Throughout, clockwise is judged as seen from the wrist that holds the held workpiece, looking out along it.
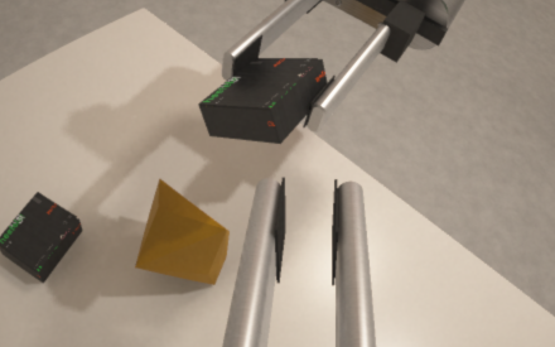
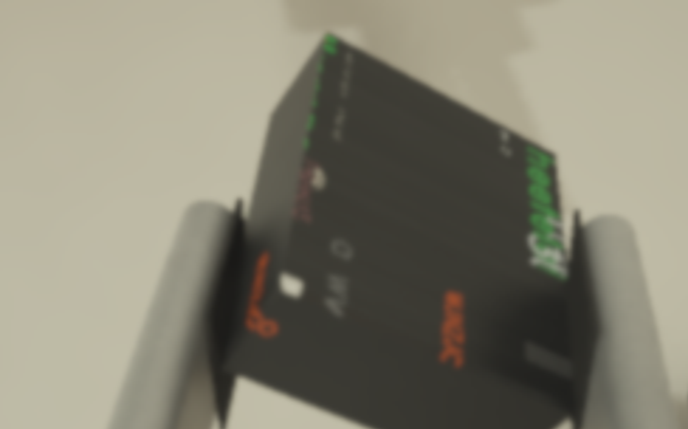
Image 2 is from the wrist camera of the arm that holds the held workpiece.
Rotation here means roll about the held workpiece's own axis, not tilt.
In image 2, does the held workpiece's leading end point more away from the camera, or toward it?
away
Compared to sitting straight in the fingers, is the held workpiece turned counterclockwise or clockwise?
clockwise
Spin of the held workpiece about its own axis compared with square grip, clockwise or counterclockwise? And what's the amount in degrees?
clockwise, 31°
